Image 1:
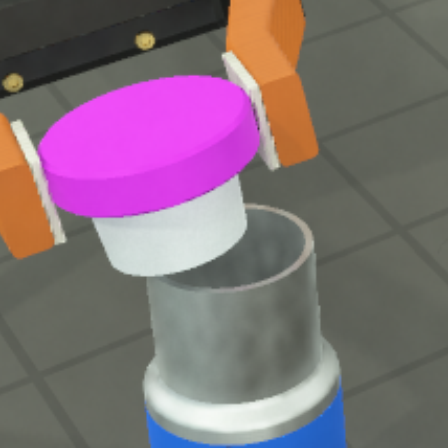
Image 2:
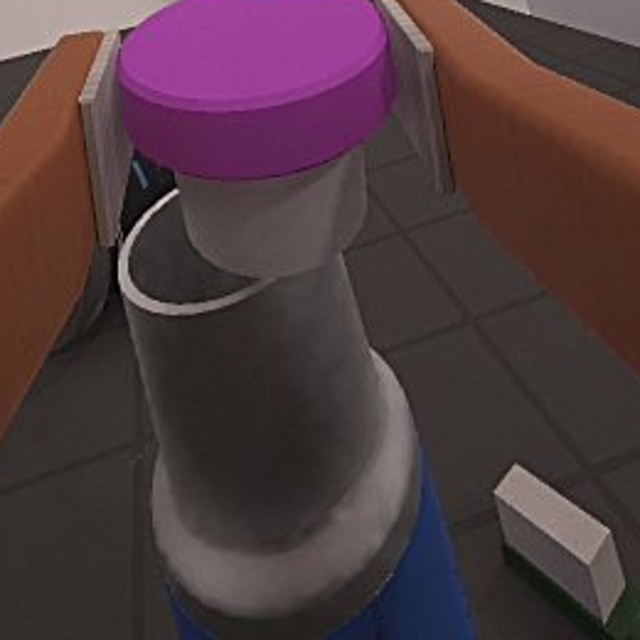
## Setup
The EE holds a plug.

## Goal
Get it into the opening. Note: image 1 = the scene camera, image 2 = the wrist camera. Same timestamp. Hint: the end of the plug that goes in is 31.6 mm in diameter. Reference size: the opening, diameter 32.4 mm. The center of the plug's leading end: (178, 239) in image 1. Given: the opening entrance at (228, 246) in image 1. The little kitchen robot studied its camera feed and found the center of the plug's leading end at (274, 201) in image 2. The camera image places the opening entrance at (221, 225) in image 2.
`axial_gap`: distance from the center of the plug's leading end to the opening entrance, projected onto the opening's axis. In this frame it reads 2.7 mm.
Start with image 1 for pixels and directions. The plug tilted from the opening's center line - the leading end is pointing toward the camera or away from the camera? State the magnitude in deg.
Toward, 4.3°
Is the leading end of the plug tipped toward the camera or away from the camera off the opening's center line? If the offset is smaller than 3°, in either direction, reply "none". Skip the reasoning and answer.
Toward
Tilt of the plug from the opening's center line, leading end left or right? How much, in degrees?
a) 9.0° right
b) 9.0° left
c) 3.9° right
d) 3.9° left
a
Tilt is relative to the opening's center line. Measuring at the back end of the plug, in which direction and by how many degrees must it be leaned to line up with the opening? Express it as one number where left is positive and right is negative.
-9.0°
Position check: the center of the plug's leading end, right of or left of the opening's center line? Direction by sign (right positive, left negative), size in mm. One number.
-10.2
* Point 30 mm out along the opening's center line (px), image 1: (215, 123)
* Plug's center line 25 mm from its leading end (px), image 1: (146, 135)
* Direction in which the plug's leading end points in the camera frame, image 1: [0.16, 0.88, 0.44]
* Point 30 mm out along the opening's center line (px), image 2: (172, 42)
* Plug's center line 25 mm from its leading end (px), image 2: (251, 46)
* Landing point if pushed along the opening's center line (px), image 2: (279, 218)
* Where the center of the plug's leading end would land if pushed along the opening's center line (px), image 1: (179, 249)
